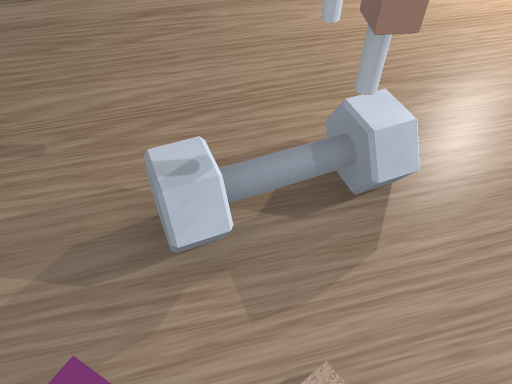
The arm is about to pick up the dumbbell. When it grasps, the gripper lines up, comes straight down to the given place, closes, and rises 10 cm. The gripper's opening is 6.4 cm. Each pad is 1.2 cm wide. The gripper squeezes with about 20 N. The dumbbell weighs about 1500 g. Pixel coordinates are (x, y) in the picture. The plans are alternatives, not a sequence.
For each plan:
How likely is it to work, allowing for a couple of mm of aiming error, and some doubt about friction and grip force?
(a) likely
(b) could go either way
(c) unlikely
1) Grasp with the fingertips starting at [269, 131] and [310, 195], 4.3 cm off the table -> c
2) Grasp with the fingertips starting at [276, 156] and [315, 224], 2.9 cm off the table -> b
